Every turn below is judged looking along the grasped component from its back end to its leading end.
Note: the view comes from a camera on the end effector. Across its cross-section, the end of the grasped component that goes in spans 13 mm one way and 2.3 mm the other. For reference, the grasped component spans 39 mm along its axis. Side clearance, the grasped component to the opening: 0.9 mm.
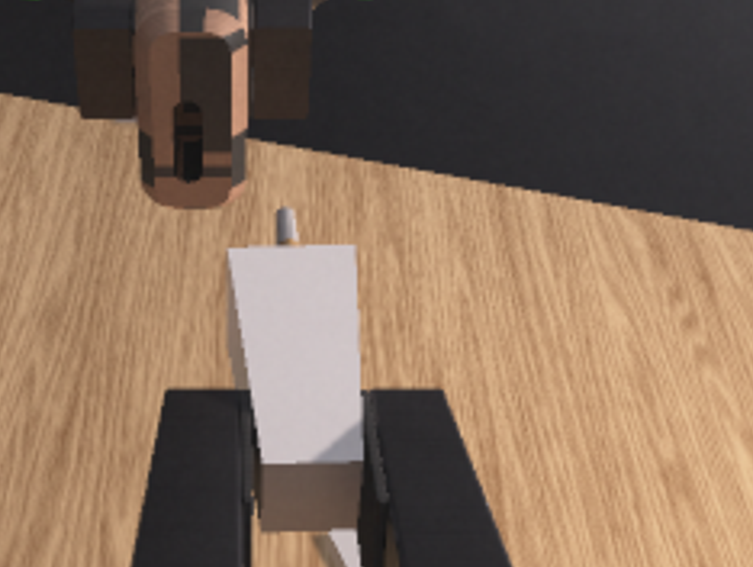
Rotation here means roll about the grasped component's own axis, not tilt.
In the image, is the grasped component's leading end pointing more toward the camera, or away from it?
away
